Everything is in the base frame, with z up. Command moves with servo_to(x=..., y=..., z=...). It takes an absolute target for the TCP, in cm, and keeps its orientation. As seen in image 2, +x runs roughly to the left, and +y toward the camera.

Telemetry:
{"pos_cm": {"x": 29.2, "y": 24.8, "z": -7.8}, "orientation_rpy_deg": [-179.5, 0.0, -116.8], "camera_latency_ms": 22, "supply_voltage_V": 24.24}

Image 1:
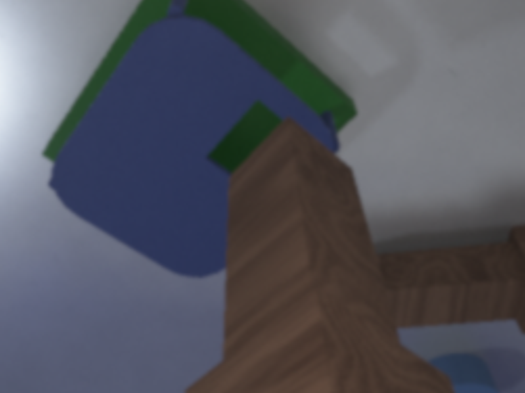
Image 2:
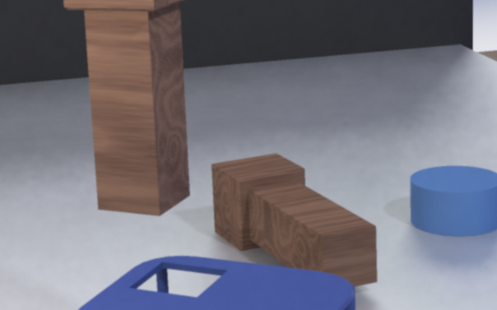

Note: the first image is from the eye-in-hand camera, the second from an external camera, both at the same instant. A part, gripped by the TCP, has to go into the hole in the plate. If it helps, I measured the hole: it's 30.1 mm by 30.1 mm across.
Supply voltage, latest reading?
24.24 V
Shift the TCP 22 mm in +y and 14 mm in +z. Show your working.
Now at {"x": 29.2, "y": 24.8, "z": -7.8}
Move by {"x": 0.0, "y": 2.2, "z": 1.4}
x: 29.2 + 0.0 = 29.2
y: 24.8 + 2.2 = 27.0
z: -7.8 + 1.4 = -6.4
Final answer: servo_to(x=29.2, y=27.0, z=-6.4)
